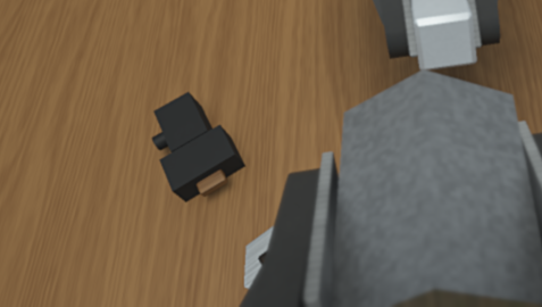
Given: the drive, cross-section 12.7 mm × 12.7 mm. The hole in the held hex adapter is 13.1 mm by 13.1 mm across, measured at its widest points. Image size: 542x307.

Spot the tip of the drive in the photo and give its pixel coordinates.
(446, 44)
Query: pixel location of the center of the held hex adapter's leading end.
(433, 132)
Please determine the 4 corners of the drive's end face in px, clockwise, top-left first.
(418, 25), (468, 18), (472, 62), (424, 69)
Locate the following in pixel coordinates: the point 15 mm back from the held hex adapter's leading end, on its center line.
(437, 211)
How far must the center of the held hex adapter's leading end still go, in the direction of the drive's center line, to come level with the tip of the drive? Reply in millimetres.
31.9 mm
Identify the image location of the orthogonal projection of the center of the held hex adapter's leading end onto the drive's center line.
(465, 129)
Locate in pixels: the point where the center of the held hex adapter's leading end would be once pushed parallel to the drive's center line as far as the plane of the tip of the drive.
(420, 46)
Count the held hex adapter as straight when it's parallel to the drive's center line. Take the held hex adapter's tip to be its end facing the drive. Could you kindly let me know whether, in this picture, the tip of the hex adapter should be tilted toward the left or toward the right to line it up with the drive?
The tip should be tilted toward the left.
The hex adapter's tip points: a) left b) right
b
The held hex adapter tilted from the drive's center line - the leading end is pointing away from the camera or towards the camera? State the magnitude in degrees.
16 deg towards
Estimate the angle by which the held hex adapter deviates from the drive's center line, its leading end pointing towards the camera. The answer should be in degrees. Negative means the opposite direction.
+16
